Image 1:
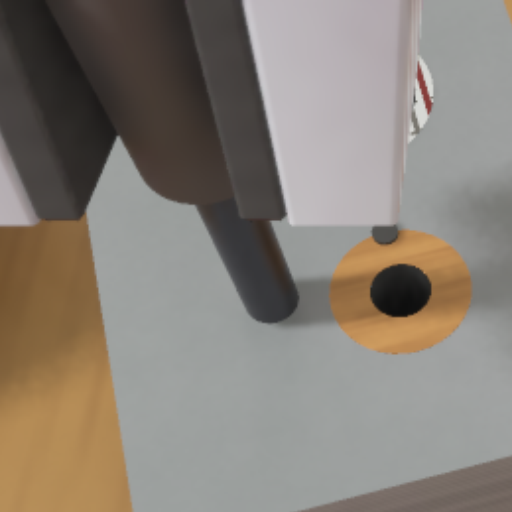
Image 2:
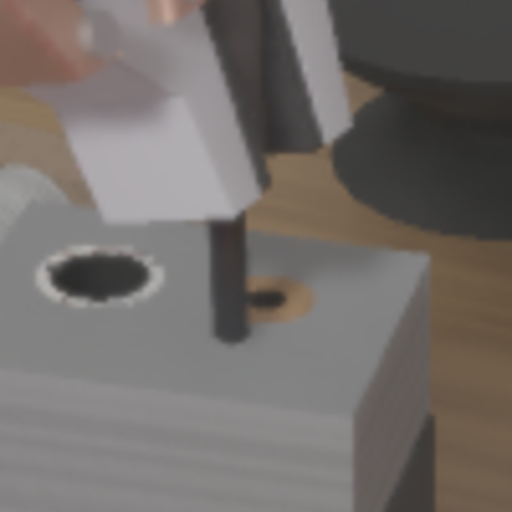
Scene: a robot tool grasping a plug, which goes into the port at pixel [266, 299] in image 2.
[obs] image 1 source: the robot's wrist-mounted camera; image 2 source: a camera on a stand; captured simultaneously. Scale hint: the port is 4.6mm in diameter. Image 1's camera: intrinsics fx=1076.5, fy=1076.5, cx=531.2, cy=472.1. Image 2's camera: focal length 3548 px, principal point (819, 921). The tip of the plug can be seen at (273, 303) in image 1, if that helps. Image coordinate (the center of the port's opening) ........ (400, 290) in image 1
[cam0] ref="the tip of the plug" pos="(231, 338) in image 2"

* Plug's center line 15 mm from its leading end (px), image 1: (218, 178)
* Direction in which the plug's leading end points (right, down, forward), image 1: [0.00, 0.36, 0.93]
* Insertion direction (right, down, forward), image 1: [0.00, 0.36, 0.93]
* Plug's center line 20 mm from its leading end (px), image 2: (225, 170)
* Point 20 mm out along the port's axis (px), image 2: (261, 133)
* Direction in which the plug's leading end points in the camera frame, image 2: [-0.07, 0.77, 0.63]
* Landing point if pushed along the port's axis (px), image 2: (231, 339)
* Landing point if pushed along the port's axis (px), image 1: (274, 304)
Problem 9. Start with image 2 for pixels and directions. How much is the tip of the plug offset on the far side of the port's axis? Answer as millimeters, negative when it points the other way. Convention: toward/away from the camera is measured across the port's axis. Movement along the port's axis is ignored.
-8.6
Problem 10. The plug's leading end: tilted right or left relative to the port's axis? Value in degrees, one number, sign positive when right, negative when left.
0
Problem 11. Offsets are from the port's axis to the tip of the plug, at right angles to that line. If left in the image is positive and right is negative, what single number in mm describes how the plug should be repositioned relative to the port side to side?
-3.9 mm
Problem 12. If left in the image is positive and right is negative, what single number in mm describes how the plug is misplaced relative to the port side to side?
+3.9 mm
